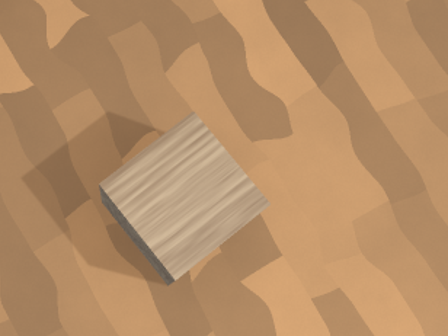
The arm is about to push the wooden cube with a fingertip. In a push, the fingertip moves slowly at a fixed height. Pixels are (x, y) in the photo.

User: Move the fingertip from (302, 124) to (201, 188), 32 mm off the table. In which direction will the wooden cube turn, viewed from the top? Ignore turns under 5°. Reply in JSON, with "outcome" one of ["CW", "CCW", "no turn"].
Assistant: {"outcome": "no turn"}
